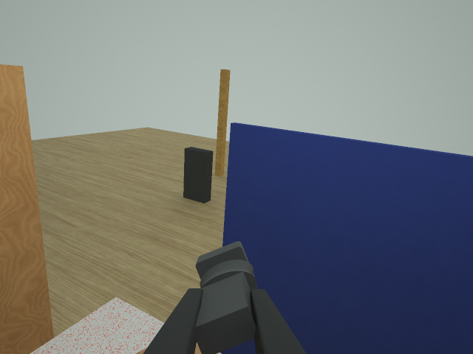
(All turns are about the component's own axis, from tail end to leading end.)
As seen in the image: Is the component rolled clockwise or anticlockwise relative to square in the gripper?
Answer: Anticlockwise
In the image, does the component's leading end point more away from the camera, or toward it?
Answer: Away
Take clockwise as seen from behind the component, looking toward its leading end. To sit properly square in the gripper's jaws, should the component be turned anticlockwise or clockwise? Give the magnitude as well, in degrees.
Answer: Clockwise, 23°
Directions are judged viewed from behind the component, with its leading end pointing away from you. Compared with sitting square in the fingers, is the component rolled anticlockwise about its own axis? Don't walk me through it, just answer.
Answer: Yes
